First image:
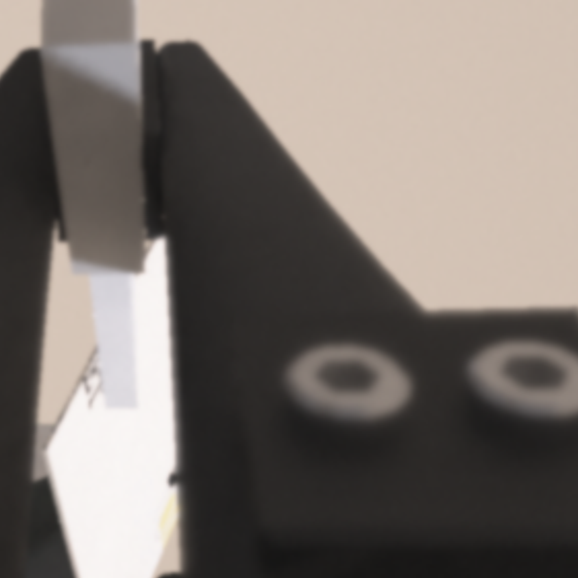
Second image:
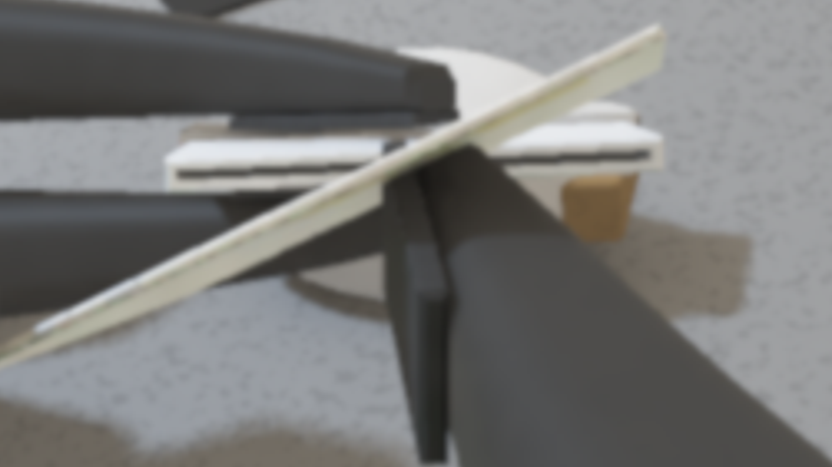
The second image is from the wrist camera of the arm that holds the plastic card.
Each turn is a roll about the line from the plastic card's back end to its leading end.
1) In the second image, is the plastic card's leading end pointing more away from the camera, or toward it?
away
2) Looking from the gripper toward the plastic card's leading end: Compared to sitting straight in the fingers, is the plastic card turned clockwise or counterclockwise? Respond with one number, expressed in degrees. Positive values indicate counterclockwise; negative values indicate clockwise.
23
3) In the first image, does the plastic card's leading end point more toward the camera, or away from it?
toward
